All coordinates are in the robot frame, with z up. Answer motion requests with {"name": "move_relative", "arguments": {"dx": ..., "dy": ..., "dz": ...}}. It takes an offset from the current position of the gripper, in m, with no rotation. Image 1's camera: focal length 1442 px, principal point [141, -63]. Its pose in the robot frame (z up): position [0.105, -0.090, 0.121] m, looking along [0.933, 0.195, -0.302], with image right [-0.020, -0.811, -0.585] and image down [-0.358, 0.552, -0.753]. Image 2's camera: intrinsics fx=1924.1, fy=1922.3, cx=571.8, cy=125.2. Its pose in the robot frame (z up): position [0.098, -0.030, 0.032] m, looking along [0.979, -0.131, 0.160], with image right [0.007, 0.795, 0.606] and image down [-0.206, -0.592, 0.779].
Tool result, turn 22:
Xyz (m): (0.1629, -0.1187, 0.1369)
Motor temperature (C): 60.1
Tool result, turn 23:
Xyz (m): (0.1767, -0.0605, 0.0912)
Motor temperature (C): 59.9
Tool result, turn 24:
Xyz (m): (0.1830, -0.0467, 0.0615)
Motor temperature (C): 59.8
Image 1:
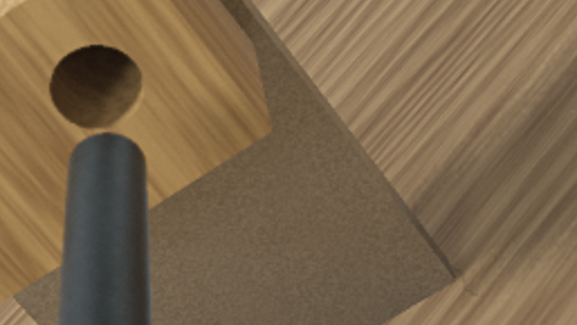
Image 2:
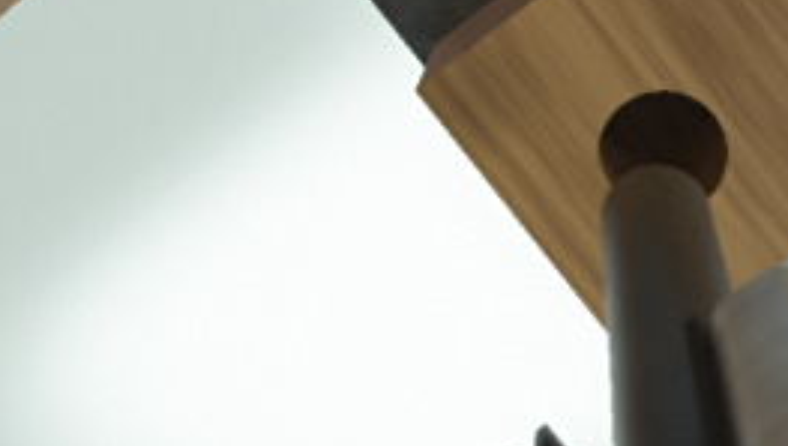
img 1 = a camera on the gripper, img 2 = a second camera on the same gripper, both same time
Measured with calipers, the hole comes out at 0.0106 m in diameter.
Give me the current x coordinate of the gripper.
0.1830
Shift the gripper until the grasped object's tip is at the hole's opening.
{"name": "move_relative", "arguments": {"dx": 0.0184, "dy": 0.0013, "dz": 0.0003}}
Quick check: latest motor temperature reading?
59.8 C
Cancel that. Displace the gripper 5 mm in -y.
{"name": "move_relative", "arguments": {"dx": 0.0000, "dy": -0.0050, "dz": 0.0000}}
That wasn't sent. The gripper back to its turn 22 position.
{"name": "move_relative", "arguments": {"dx": -0.0201, "dy": -0.0720, "dz": 0.0754}}
